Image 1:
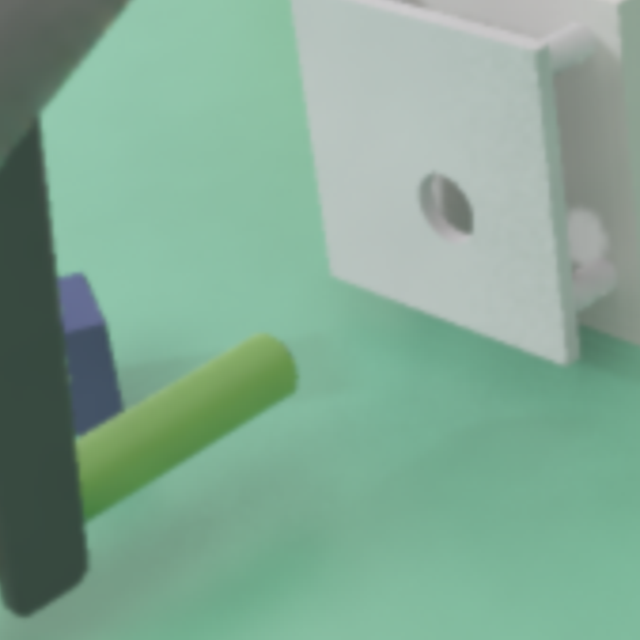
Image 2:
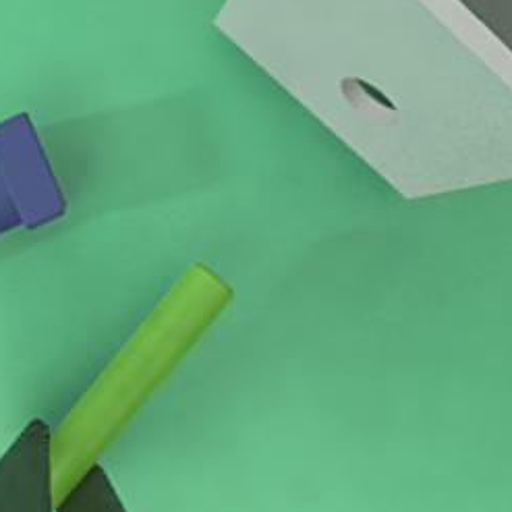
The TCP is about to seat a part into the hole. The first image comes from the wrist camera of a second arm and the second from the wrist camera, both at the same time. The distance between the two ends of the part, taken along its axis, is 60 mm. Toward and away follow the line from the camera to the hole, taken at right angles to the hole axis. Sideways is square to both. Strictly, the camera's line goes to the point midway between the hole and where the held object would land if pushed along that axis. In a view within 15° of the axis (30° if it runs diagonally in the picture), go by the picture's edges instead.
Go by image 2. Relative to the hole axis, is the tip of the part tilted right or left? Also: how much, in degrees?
0°
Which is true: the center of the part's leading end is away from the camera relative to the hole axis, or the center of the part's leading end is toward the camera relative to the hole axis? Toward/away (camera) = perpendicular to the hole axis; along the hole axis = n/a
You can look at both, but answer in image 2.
away
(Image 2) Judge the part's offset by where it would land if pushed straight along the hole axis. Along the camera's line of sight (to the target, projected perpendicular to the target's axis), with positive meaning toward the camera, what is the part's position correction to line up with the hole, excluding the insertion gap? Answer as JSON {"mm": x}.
{"mm": 7.5}
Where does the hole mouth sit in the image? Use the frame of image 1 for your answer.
(446,208)
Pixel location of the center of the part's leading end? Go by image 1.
(277,362)
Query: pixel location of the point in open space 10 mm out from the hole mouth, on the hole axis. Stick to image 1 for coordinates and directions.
(395,237)
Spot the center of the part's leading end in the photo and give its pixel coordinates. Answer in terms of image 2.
(215,277)
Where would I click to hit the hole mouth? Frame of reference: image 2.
(369,102)
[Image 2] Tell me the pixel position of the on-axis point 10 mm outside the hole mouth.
(324,156)
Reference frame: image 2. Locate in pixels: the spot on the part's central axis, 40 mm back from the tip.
(67,455)
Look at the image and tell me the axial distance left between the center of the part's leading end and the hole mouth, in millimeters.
33.4 mm
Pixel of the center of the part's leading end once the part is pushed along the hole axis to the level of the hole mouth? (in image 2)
(350,112)
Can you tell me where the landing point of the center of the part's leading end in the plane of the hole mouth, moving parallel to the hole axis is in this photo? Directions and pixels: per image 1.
(452,256)
